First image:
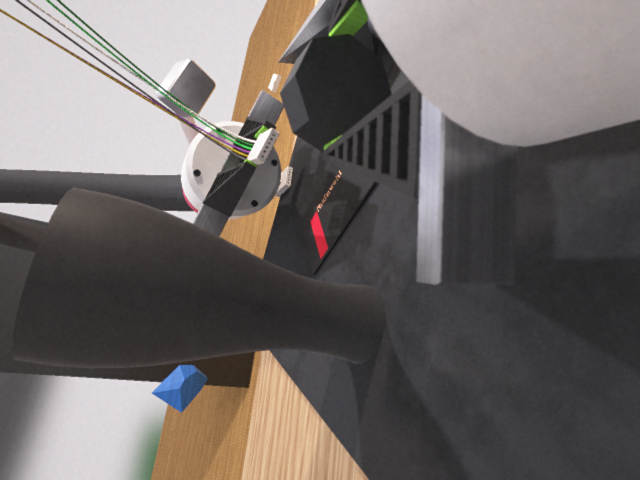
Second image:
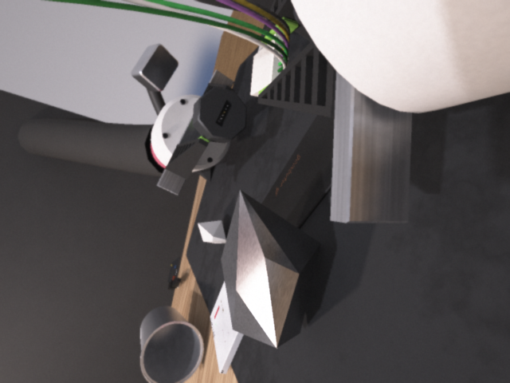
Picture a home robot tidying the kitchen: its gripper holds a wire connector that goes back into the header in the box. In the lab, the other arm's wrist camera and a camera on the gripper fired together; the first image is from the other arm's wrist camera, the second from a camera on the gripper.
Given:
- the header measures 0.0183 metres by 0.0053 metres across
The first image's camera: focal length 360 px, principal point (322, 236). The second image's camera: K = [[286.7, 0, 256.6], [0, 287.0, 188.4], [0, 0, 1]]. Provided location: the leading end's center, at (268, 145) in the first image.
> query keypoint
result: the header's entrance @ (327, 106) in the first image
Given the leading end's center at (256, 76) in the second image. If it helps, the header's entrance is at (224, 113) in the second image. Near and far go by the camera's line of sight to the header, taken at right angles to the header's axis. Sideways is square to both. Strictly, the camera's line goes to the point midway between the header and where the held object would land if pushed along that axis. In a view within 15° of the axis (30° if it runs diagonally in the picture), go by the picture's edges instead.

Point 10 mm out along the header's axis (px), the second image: (229, 109)
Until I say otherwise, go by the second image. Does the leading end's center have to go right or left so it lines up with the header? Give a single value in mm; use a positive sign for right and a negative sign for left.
4.3
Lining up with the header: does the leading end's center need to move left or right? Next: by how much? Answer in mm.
4.3 mm right
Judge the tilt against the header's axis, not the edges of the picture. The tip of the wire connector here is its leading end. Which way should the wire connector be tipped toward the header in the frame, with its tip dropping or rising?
dropping
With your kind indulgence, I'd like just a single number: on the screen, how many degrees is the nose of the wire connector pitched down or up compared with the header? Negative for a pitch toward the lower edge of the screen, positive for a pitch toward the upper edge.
+6°
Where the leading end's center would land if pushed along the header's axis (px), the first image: (315, 104)
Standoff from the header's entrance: 60.6 mm
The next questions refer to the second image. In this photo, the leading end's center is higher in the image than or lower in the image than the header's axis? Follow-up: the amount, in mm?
2.2 mm higher
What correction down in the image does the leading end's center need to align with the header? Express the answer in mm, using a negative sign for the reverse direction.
2.2
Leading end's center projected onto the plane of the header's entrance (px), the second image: (218, 109)
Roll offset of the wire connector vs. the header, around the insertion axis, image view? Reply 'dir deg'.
ccw 23
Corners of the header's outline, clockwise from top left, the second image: (226, 99), (233, 103), (222, 127), (215, 122)
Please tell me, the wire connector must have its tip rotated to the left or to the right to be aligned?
To the left.
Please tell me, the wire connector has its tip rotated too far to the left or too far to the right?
Too far to the right.
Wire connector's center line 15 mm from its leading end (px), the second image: (270, 67)
